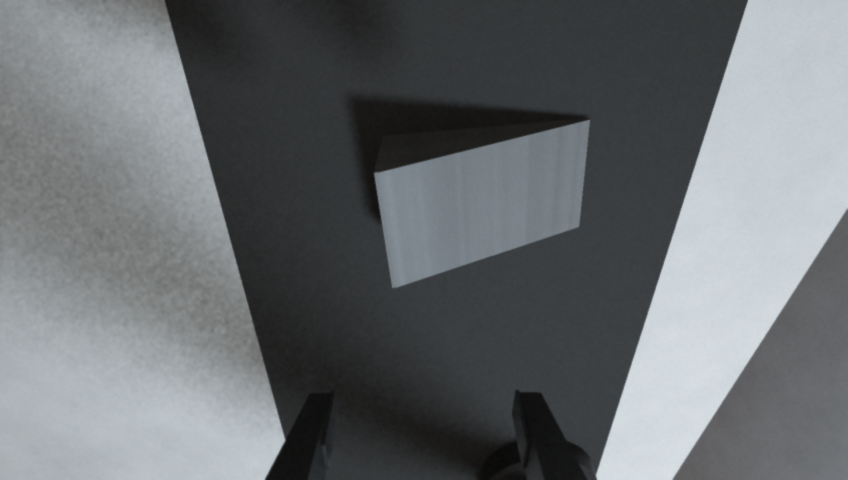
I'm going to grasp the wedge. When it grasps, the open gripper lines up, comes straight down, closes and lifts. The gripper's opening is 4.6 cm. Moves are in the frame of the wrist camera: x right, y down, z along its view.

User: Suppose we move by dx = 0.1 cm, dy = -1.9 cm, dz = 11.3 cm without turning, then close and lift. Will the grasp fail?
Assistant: Yes.

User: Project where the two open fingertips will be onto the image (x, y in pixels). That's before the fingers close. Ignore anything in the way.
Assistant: [381, 285] and [471, 285]

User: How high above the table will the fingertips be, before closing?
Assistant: 3.1 cm
